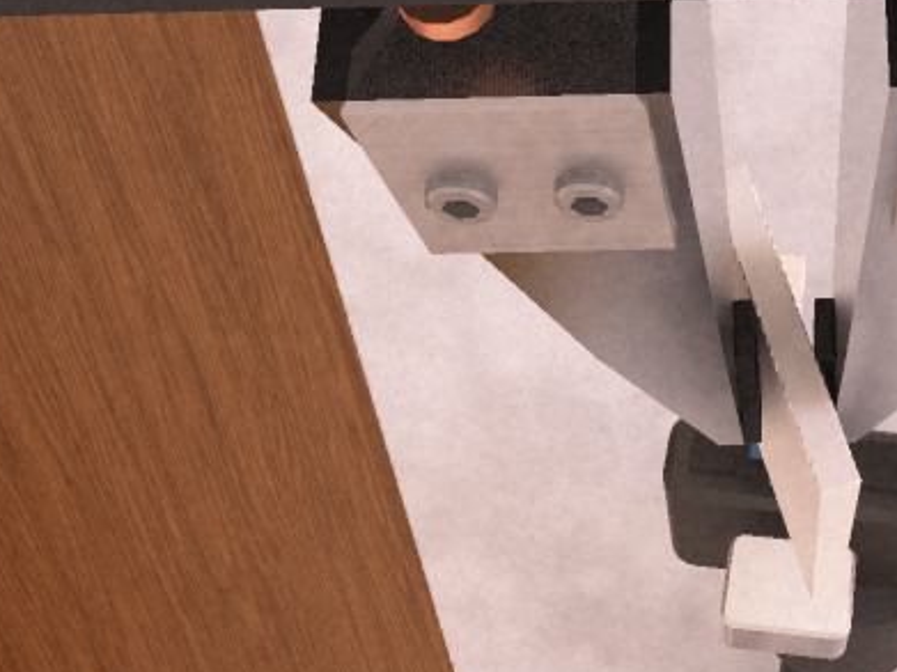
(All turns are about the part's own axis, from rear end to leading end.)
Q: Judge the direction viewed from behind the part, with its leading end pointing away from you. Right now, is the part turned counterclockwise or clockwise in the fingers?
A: Counterclockwise
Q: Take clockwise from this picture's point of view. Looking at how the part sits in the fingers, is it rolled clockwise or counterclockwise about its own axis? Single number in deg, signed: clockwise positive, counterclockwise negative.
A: -17
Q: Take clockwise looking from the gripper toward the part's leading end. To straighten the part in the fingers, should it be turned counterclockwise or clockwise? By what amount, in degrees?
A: 17 degrees clockwise
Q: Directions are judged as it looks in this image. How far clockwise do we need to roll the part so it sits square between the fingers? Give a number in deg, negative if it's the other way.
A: 17
